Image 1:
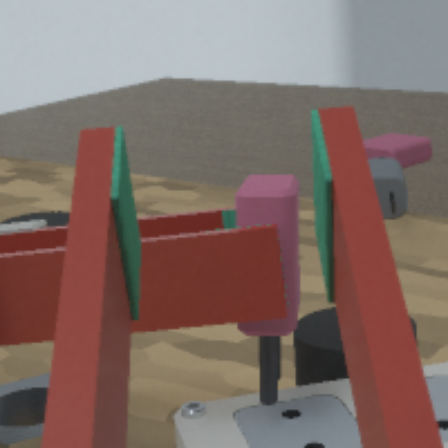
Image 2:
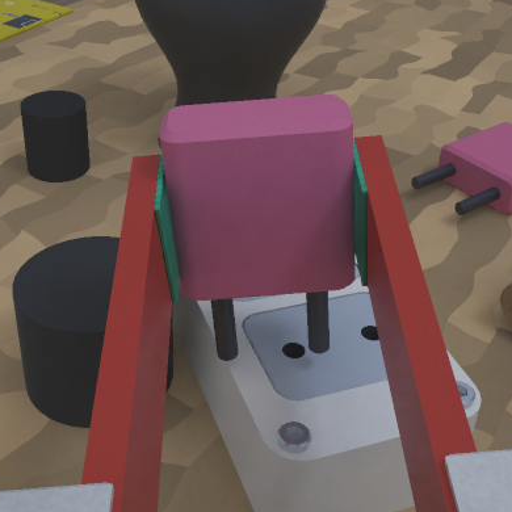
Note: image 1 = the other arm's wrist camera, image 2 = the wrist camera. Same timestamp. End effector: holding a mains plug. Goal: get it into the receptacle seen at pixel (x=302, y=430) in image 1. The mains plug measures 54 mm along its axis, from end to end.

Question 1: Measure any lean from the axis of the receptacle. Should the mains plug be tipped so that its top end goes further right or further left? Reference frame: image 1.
left

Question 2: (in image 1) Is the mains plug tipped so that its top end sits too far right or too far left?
right

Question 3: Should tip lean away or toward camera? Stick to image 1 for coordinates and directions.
away

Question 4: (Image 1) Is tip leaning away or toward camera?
toward

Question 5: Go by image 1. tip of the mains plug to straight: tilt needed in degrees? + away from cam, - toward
+6°

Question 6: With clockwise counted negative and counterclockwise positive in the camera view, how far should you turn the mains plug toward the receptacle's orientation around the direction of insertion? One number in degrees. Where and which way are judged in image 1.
+18°

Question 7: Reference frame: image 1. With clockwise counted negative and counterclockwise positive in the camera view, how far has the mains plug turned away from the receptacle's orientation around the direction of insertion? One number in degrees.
-18°

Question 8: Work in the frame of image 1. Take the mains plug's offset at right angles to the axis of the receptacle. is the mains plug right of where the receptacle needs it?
no

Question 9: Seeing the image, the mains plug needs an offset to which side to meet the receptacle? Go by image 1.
The right

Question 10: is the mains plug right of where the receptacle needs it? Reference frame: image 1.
no

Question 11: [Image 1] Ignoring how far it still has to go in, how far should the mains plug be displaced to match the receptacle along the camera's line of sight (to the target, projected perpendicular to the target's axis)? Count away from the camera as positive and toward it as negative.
-14 mm

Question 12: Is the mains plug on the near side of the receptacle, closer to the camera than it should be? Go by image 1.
No

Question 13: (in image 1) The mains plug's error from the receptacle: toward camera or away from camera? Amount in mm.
Away from camera, 14 mm.
